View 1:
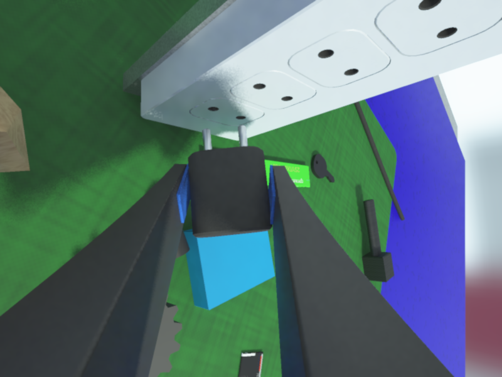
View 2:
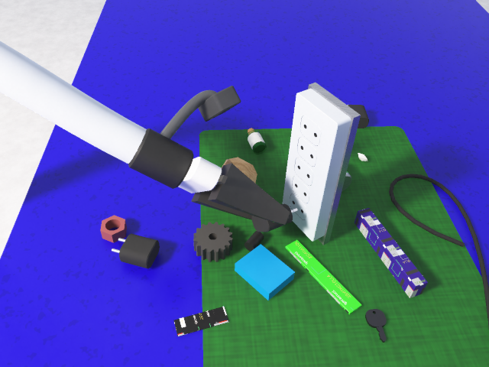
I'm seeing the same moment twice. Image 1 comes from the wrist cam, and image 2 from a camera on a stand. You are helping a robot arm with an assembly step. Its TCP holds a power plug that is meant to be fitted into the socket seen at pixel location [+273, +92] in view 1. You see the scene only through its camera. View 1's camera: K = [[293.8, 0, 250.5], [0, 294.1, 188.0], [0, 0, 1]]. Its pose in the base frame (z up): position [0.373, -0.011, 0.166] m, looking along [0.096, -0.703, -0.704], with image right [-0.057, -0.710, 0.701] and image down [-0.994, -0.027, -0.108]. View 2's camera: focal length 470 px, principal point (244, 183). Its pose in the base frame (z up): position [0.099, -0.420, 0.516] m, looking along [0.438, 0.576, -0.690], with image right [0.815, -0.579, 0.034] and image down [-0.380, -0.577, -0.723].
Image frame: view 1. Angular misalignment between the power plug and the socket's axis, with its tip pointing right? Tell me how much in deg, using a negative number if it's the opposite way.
-4.1
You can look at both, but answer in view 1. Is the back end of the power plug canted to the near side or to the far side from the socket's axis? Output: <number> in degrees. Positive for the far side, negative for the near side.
-4.3
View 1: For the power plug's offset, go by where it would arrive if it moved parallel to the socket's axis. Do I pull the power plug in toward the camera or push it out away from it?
Pull it in toward the camera, 24.2 mm.
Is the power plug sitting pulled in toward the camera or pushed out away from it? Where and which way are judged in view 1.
Pushed out away from the camera, 24.2 mm.
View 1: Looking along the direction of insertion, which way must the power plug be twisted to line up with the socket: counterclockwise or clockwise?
clockwise
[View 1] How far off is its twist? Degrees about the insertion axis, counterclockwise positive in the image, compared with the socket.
+44.2
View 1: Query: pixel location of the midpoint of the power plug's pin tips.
(223, 128)
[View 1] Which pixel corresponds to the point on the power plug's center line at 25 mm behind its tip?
(228, 173)
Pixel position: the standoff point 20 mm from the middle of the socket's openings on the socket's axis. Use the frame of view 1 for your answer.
(275, 135)
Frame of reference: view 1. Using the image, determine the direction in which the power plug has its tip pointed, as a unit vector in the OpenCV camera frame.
[-0.10, -0.98, 0.19]
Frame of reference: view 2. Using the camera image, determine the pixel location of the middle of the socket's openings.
(300, 189)
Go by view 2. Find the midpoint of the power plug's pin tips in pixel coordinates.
(292, 209)
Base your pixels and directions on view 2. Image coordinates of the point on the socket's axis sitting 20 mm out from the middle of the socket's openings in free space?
(288, 195)
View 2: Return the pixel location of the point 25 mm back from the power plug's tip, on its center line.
(278, 215)
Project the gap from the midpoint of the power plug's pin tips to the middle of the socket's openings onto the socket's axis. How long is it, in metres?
0.0076 m
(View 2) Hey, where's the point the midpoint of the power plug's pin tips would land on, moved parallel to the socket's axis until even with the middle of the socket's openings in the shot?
(297, 207)
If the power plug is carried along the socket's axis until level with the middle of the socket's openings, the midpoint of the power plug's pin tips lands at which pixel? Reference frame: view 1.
(223, 114)
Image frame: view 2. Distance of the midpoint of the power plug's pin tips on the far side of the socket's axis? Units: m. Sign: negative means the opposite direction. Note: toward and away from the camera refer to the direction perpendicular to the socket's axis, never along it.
0.0288
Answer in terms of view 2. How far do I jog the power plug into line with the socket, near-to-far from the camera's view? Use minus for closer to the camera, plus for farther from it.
-28.8 mm
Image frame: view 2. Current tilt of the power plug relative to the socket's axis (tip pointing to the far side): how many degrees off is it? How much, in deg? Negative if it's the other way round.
4.7
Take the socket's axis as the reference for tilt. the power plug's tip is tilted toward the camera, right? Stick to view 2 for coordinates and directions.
no
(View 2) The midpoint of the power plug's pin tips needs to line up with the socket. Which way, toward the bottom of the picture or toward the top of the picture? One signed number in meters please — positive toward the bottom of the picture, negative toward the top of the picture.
-0.0195
